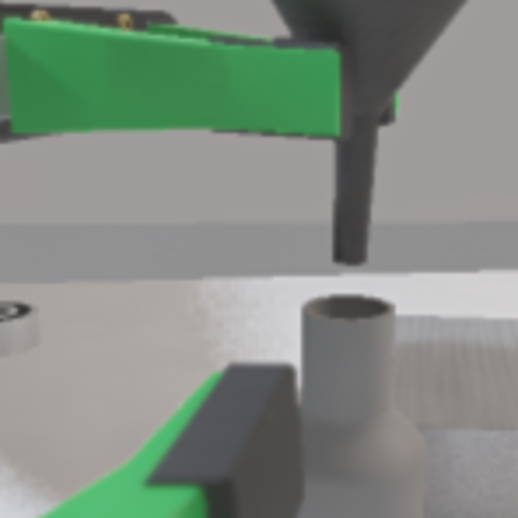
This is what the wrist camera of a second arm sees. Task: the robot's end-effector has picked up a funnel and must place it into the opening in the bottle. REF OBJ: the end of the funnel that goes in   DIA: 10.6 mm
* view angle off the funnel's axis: 75°
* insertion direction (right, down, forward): [-0.06, 0.97, 0.25]
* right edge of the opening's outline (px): (389, 307)
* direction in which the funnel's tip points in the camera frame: [-0.10, 0.96, 0.25]
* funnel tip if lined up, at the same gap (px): (350, 254)
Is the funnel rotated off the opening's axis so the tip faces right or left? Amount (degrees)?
2° left
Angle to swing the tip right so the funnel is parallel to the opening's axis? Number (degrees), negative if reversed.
2
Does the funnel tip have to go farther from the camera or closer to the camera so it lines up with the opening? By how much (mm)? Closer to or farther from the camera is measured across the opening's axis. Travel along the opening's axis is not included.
Unclear from this view: somewhere between 1.0 mm closer and 12.0 mm farther. A closer look or another angle would help.
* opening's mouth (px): (349, 307)
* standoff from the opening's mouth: 14.1 mm
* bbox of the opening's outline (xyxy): [309, 295, 389, 319]
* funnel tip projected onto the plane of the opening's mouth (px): (348, 315)
